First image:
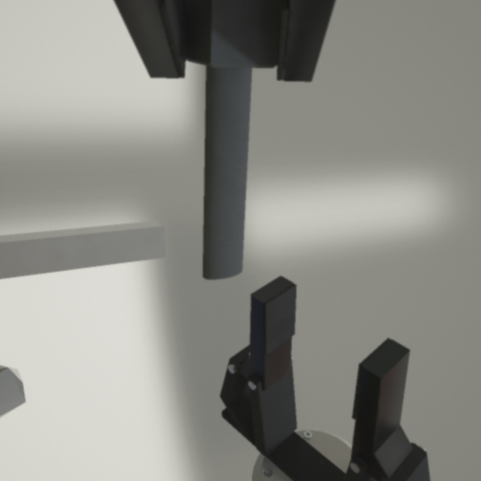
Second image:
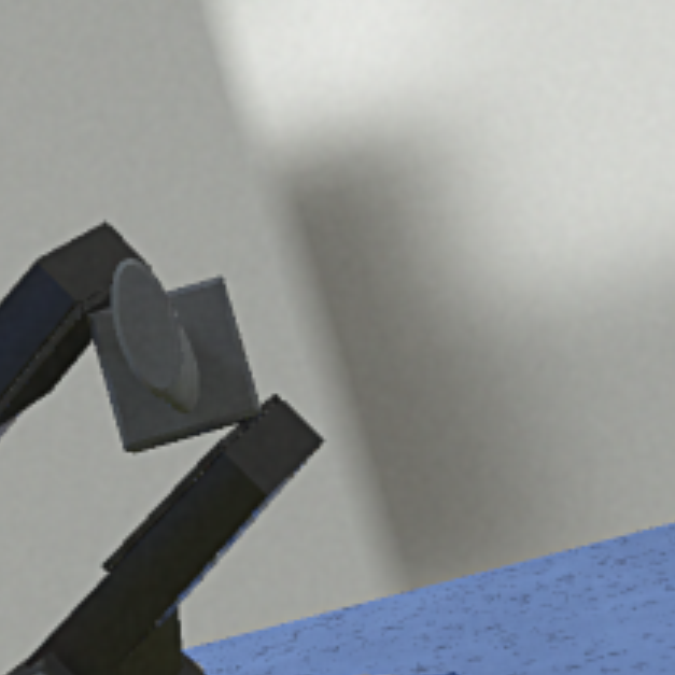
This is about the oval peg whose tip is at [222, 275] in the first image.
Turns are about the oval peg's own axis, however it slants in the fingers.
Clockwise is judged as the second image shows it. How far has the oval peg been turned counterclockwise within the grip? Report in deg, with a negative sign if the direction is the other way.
-29
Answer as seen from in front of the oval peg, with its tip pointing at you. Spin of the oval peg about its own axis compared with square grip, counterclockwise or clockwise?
Clockwise
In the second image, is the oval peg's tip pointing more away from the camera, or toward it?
Toward
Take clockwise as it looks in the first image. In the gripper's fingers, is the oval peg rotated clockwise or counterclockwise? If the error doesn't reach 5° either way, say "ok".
Counterclockwise
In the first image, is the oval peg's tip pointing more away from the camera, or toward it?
Away
